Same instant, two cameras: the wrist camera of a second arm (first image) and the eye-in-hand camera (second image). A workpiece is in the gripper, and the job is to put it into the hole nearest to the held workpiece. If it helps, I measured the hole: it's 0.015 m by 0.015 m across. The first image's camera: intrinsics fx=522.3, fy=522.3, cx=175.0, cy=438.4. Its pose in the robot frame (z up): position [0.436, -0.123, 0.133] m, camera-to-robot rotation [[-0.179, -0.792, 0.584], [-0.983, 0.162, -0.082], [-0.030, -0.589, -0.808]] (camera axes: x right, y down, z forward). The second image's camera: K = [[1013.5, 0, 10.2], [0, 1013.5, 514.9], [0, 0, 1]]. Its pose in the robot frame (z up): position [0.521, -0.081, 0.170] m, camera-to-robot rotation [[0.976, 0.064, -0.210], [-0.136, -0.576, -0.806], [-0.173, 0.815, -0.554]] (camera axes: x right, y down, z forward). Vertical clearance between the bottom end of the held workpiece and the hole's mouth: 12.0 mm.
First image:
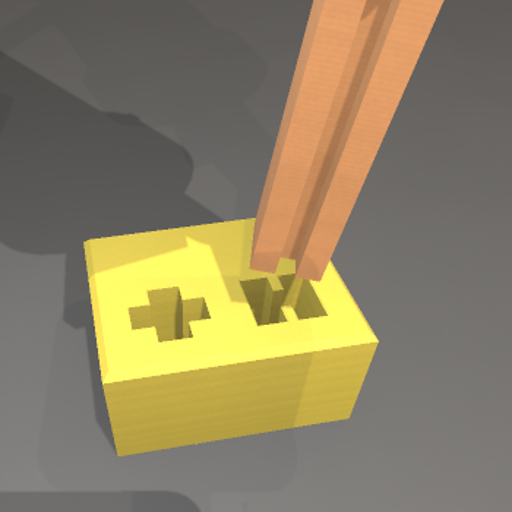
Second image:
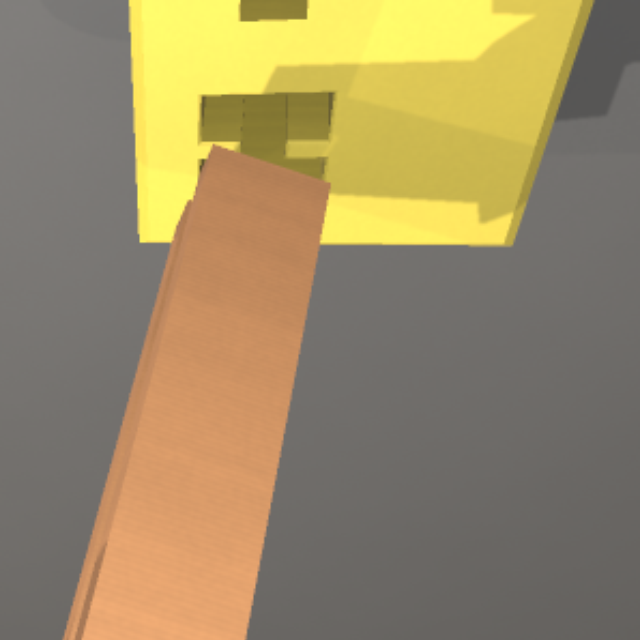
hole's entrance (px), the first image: (282, 296)
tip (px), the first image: (286, 251)
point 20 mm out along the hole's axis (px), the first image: (297, 208)
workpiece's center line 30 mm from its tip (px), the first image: (343, 84)
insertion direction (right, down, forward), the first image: [0.03, 0.59, 0.81]
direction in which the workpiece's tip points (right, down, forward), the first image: [-0.10, 0.50, 0.86]
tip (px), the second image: (249, 206)
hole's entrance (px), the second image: (262, 151)
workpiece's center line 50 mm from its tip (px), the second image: (158, 596)
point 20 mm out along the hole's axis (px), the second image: (256, 262)
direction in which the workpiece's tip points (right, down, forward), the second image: [0.27, -0.86, 0.44]
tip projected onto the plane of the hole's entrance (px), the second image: (253, 142)
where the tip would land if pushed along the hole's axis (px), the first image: (278, 300)

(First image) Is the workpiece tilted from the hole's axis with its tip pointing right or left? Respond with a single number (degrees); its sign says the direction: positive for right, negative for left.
-8

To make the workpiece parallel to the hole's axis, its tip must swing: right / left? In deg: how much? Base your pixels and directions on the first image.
right, 8°

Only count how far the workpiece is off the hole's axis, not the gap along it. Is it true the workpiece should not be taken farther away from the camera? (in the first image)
No

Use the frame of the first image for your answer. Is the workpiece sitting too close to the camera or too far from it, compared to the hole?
Too close

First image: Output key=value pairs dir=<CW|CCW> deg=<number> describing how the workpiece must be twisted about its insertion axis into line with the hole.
dir=CCW deg=19

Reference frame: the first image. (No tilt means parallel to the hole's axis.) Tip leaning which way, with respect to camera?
Away from the camera.

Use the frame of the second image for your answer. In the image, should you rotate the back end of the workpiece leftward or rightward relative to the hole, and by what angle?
Rightward, 7°

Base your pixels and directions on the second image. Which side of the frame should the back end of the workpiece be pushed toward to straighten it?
Right
